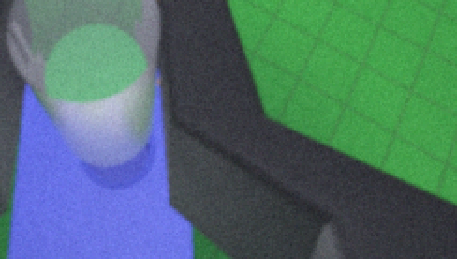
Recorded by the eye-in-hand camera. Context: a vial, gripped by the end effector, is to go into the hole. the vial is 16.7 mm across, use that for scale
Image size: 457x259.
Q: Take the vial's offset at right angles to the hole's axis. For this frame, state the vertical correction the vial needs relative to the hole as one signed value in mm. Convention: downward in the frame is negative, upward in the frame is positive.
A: +5.4 mm

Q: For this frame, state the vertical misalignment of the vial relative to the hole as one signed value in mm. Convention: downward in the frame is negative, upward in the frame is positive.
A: -5.4 mm

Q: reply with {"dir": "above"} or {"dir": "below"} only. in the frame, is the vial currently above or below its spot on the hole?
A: {"dir": "below"}
